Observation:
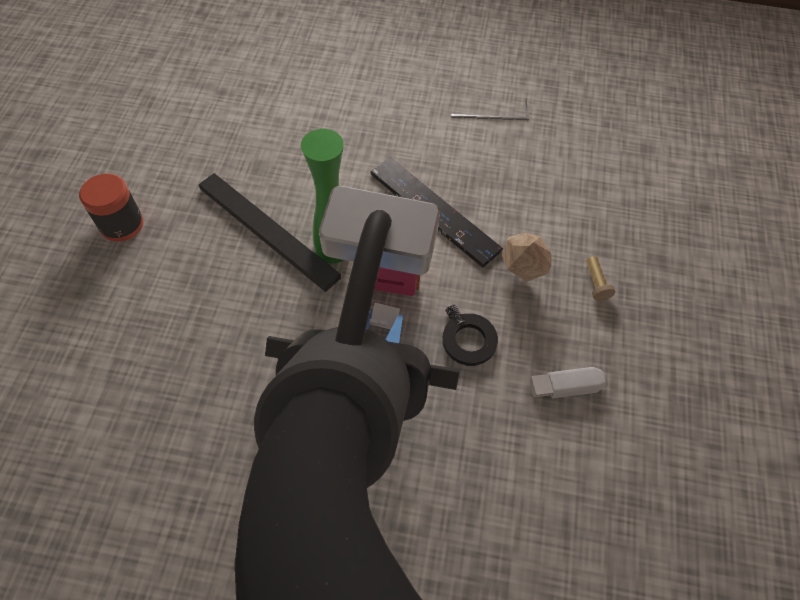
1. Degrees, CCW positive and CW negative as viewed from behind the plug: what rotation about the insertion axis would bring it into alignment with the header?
9°
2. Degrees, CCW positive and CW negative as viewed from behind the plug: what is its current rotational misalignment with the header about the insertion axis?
-9°
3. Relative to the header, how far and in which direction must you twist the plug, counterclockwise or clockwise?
Twist it 9° counterclockwise.
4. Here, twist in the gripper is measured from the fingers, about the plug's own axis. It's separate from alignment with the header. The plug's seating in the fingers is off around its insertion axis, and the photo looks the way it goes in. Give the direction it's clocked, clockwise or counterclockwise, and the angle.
clockwise, 9°
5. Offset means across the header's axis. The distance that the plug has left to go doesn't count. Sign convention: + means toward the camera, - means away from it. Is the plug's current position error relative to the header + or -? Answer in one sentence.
The error is -.
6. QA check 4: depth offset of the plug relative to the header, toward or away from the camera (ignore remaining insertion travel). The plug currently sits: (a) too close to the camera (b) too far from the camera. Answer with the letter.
b
